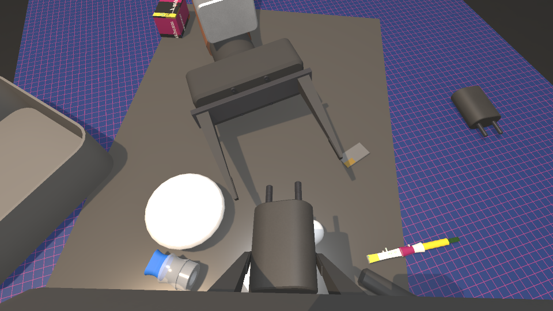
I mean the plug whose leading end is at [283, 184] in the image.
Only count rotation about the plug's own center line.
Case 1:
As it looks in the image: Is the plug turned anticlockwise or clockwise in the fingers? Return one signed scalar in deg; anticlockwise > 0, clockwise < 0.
17
